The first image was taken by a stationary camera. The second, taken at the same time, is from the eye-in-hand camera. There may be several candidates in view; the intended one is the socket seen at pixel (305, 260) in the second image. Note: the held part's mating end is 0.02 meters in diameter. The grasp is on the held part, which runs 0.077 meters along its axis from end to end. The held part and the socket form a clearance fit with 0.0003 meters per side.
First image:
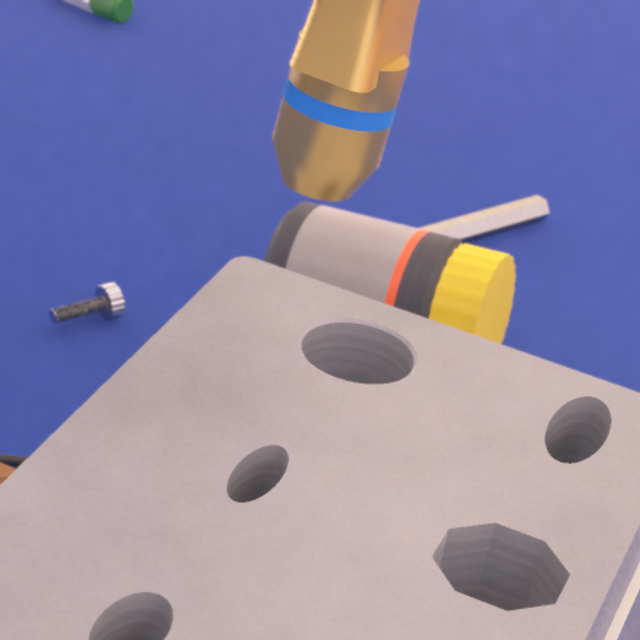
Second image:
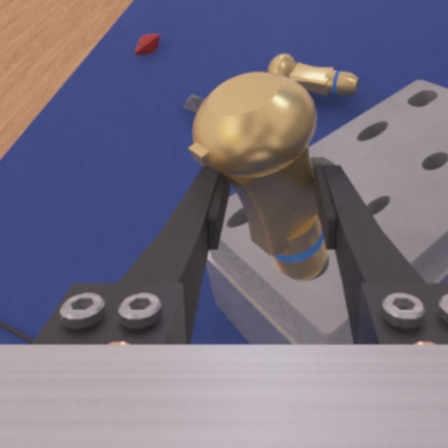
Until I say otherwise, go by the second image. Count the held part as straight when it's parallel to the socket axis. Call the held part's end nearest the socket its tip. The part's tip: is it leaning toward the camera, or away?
away
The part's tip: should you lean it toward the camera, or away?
toward
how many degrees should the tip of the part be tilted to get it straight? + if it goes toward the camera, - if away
+1.7°
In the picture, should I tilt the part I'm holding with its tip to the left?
Yes
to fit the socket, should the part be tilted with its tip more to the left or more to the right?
left
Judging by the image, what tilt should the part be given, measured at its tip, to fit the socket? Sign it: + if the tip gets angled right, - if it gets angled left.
-7.5°
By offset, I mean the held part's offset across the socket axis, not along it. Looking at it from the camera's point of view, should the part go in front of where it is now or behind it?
behind
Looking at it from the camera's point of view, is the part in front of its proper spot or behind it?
front
